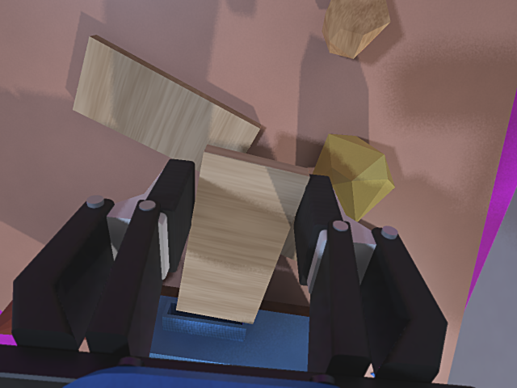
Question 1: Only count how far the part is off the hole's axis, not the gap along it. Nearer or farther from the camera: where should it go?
farther
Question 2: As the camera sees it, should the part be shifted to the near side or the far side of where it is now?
the far side
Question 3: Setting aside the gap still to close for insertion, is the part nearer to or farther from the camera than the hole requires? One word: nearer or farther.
nearer
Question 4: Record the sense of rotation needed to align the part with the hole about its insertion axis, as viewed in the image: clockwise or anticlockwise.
clockwise
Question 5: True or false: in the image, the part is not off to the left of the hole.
True
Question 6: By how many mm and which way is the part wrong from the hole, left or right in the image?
4.7 mm right
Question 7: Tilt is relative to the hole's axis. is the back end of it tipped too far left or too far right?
right
